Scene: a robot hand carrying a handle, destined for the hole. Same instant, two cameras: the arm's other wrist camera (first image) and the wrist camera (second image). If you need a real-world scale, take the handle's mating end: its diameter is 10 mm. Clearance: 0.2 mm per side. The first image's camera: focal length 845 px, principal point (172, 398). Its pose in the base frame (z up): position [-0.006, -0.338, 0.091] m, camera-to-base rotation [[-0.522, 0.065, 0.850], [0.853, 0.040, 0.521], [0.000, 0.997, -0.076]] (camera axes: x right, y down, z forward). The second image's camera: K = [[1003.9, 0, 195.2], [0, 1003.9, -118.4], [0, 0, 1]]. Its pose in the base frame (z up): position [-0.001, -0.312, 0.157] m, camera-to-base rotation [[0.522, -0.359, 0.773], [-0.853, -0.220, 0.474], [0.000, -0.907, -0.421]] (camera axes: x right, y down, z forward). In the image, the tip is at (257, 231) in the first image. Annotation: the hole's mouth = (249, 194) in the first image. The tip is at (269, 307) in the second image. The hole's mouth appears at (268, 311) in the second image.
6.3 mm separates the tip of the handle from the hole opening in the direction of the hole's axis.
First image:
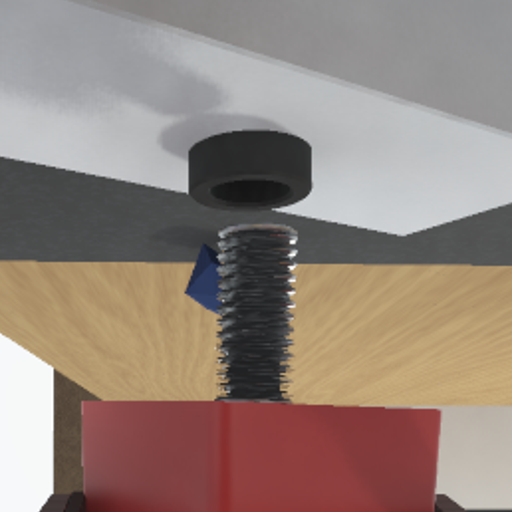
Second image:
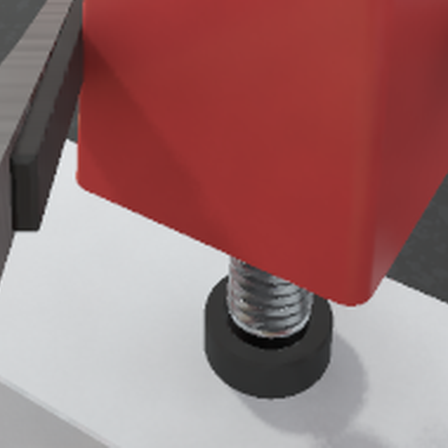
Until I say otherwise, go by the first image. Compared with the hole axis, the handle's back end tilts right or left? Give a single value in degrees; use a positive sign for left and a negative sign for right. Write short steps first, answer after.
Tip at (257, 231)
30 mm back along its center line: (251, 473)
If it were straight, that would be at (259, 474)
The difference has a component of 8.2 px left
At about 8.22 px/mm, that's 8.2 / 8.22 = 1.0 mm
Its back end leans asin(1.0 / 30) = 2° that way, so its tip points right
Answer: 2

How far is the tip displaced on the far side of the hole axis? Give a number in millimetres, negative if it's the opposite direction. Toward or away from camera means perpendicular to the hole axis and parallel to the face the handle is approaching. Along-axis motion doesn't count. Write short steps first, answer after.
The first image: tip at (257, 231), hole at (249, 194)
The second image: tip at (269, 307), hole at (268, 311)
Let g be the gap along the axis, d the offset away from the first image's camera, and s the offset to the right in the first image
s ≈ 1.0 mm
In the first image it looks 4.5 mm out along the axis: 0.95 g + 0.31 d = 4.5
In the second image it looks 0.5 mm out along the axis: 0.67 g + 0.73 d - 0.15 s = 0.5
Solving: g = 6.3 mm, d = -4.9 mm
Answer: -4.9

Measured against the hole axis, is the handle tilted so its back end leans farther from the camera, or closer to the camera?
farther
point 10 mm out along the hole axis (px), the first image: (250, 269)
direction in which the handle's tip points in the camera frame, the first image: [0.03, -1.00, 0.02]
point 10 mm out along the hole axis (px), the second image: (271, 251)
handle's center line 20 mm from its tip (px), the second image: (278, 165)
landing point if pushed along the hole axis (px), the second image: (267, 345)
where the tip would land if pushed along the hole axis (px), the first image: (257, 181)

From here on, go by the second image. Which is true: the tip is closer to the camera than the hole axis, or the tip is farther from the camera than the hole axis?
closer
